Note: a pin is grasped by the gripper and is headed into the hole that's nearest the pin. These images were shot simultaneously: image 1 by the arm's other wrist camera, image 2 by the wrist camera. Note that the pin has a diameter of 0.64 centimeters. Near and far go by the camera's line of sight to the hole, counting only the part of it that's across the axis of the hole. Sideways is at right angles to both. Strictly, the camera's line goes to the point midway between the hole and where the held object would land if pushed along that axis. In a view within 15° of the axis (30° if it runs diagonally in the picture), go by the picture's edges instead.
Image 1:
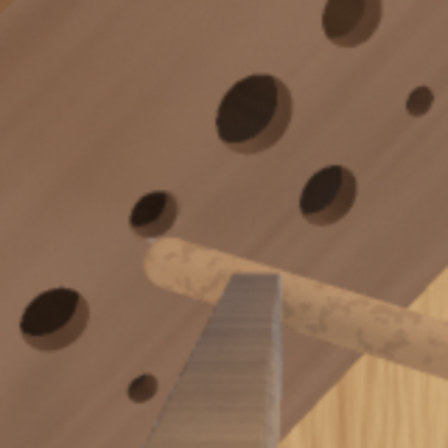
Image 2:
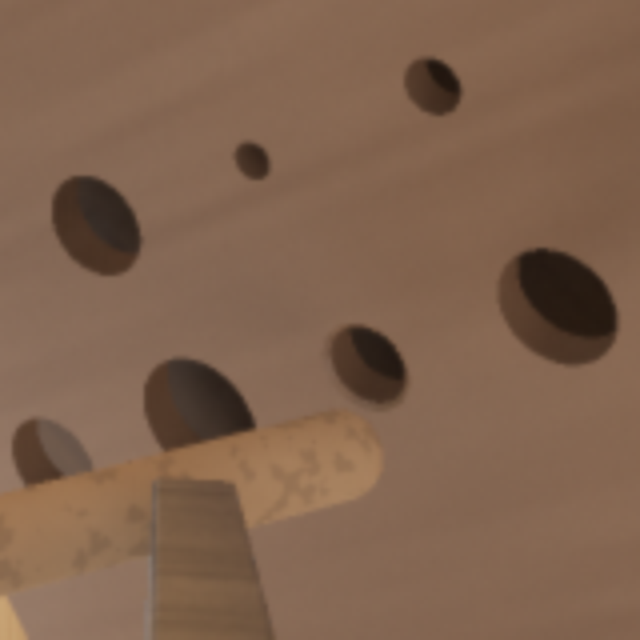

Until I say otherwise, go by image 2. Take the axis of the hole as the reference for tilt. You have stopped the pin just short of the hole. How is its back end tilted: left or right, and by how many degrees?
Left, 29°

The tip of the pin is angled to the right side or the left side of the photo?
It is angled to the right side.

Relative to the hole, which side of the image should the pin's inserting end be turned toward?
Left

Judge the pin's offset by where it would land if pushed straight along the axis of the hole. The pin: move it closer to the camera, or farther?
Farther

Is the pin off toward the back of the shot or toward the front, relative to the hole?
Toward the front

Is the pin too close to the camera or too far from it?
Too close

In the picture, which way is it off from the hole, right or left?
right
